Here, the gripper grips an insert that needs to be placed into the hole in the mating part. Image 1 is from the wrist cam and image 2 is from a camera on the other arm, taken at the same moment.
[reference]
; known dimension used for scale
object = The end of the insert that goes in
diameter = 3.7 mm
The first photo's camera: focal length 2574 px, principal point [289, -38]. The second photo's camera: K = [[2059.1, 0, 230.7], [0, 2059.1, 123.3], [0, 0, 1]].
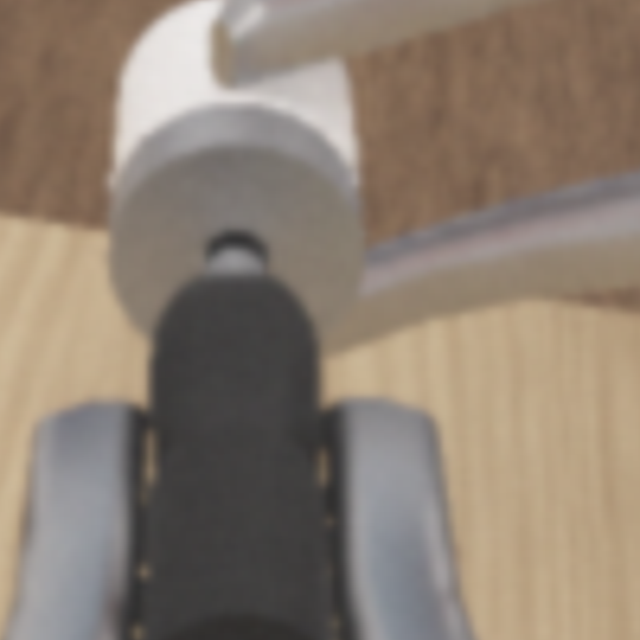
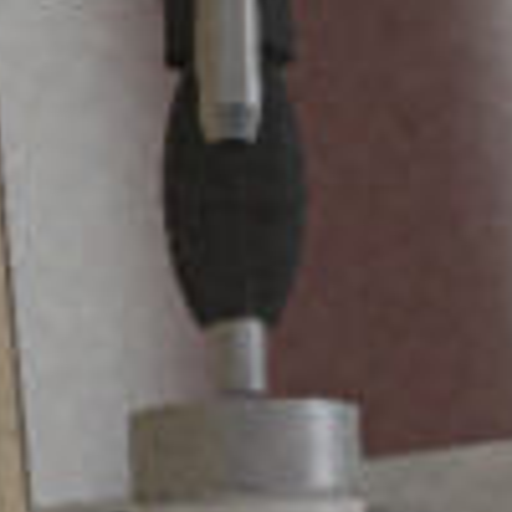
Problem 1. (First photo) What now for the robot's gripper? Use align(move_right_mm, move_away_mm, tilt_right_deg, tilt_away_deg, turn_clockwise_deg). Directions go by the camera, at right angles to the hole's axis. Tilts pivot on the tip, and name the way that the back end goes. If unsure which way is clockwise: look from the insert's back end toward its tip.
align(0.1, -0.2, 0, 0, 0)
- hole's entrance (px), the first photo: [236, 259]
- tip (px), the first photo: [234, 272]
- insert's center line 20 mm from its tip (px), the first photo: [235, 449]
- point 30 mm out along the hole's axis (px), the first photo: [238, 536]
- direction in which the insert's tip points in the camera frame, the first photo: [-0.02, -0.39, 0.92]
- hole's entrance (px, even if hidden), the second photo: [243, 412]
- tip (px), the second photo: [240, 393]
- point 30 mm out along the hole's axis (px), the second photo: [230, 16]
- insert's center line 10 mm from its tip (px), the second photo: [235, 257]
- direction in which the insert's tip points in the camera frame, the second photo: [0.03, 0.97, -0.24]
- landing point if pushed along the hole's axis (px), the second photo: [240, 412]
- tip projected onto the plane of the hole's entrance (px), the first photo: [234, 261]
